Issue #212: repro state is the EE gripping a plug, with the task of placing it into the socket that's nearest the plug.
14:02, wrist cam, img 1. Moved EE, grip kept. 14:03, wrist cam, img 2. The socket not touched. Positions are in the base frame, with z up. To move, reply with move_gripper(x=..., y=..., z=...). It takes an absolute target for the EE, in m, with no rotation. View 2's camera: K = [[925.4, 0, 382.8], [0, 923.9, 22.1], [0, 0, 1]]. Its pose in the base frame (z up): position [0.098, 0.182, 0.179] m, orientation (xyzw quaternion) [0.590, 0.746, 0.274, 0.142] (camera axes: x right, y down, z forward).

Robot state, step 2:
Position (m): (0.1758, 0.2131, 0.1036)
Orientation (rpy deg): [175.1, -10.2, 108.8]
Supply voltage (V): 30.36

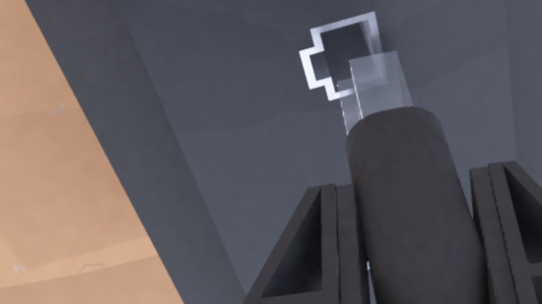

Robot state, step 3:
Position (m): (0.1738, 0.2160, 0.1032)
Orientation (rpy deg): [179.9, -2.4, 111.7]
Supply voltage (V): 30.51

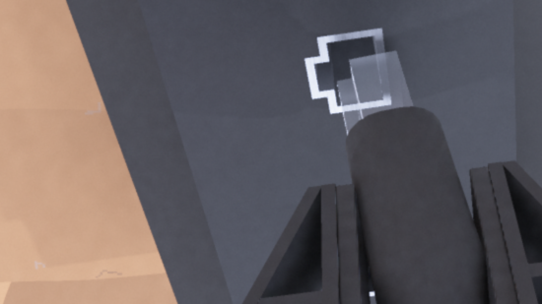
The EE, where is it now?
(0.1738, 0.2160, 0.1032)
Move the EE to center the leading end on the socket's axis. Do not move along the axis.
move_gripper(x=0.1734, y=0.2129, z=0.1032)
